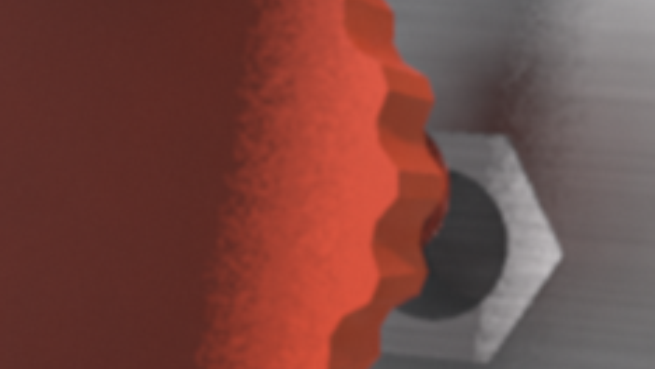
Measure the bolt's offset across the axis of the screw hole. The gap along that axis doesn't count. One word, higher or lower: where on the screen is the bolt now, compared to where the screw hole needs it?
higher

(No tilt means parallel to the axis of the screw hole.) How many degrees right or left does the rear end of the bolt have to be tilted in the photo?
2° right.
